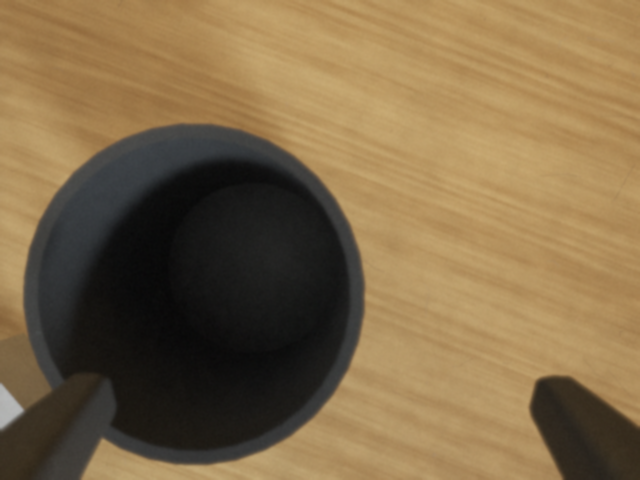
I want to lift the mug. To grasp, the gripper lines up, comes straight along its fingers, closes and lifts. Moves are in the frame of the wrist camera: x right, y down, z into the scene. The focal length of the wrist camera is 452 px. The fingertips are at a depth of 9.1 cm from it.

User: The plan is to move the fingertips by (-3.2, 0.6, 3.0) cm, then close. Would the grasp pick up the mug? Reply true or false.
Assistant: true
